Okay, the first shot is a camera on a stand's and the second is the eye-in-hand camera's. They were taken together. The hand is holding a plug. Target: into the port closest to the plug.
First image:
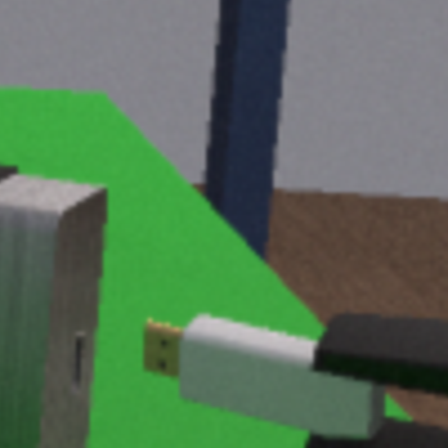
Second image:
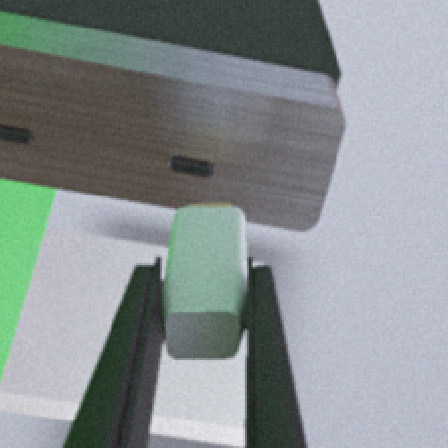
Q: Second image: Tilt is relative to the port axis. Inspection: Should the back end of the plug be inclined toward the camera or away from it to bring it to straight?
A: The back end should be inclined 9° away from the camera.
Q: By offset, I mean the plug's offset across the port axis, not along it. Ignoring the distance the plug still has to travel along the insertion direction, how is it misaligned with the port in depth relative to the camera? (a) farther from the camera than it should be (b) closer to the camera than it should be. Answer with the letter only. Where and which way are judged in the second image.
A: a
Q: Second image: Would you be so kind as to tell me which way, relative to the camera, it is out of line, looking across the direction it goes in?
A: Away from the camera
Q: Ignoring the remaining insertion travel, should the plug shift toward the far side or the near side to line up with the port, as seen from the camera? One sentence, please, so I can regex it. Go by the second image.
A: It should shift toward the near side.
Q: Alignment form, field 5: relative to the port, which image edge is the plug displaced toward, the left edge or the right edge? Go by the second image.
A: Right edge
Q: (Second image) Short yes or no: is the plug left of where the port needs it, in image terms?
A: No
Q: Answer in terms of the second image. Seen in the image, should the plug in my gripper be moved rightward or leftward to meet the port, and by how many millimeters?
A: Leftward, 4.0 mm
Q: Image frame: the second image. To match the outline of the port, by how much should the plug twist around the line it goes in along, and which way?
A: Clockwise, 12°.
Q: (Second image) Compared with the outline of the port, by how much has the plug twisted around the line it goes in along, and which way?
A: Anticlockwise, 12°.
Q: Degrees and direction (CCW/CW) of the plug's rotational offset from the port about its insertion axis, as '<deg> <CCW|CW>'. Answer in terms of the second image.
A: 12 CCW
